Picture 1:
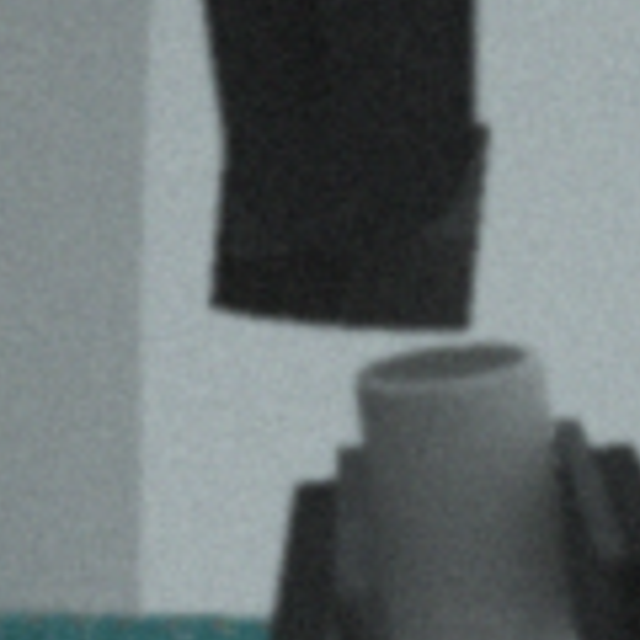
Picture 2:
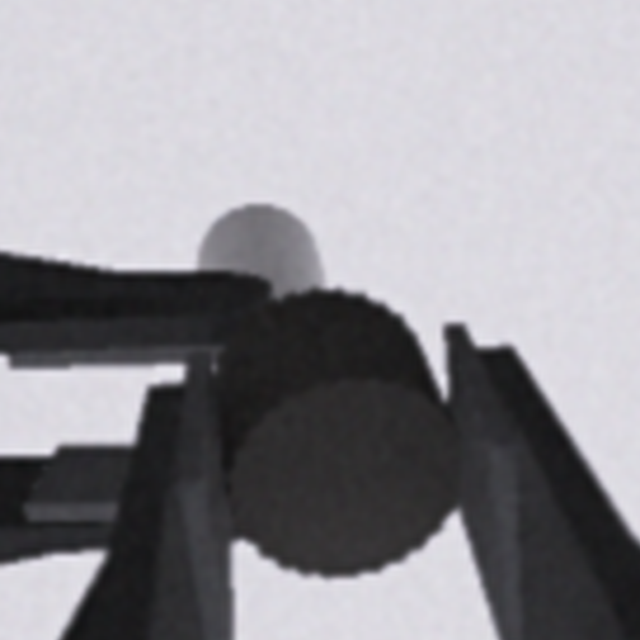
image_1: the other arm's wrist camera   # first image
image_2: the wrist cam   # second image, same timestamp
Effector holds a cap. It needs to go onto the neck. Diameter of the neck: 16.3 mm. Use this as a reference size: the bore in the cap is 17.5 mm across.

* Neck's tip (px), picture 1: [448, 363]
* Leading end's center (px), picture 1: [339, 315]
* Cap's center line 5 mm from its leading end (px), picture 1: [345, 258]
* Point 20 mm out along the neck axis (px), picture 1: [419, 127]
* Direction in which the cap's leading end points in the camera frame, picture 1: [-0.10, 0.97, 0.20]
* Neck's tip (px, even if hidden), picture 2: [275, 451]
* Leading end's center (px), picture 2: [319, 385]
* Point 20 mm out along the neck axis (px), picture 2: [283, 529]
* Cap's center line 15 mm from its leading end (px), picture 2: [344, 467]
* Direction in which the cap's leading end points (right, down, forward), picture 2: [-0.20, -0.55, 0.81]
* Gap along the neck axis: 4.4 mm
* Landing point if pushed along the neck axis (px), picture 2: [316, 372]
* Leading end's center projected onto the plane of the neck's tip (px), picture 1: [346, 364]
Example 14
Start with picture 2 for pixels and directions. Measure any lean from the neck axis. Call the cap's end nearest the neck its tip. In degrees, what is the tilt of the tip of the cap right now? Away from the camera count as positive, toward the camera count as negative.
-13°
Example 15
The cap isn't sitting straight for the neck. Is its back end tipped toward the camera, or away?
Away
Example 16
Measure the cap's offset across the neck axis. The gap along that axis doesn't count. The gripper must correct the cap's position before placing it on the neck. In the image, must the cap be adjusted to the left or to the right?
To the left
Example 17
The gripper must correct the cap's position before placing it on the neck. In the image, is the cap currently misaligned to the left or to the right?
To the right
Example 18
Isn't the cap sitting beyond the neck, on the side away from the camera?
No
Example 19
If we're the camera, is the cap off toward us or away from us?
toward us
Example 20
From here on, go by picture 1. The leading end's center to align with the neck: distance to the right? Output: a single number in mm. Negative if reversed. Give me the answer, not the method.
8.7
